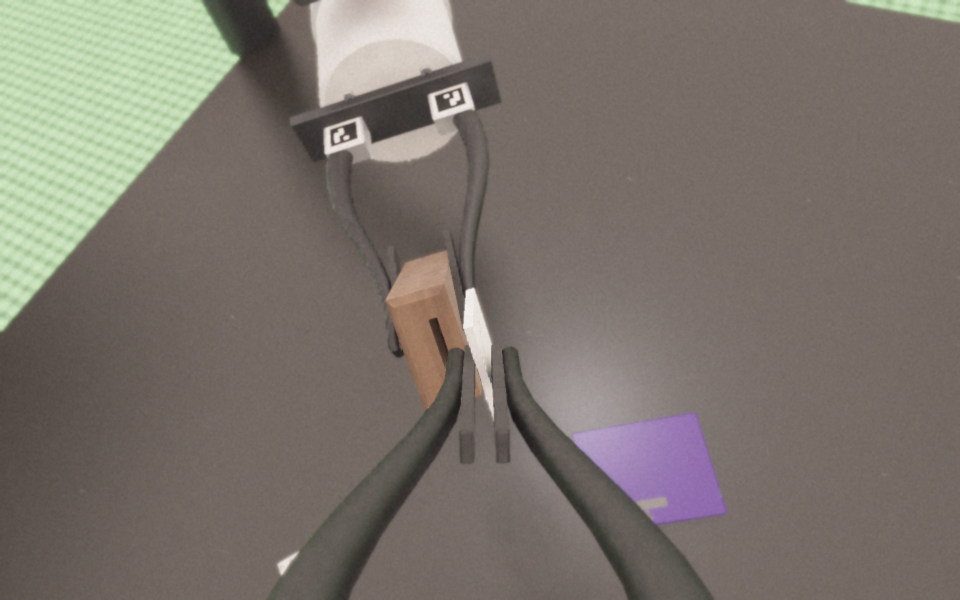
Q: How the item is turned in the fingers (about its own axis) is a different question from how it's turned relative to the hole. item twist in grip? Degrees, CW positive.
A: -16°
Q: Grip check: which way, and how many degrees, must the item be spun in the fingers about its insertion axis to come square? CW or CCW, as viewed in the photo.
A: CW 16°
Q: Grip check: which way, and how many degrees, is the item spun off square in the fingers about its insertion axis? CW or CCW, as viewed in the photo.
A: CCW 16°
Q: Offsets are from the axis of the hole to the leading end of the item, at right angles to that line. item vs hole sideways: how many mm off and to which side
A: 10 mm, right
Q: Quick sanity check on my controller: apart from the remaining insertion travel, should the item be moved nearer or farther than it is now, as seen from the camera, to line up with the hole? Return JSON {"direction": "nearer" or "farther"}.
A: {"direction": "farther"}
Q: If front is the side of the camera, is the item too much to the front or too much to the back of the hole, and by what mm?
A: Too much to the front, 13 mm.
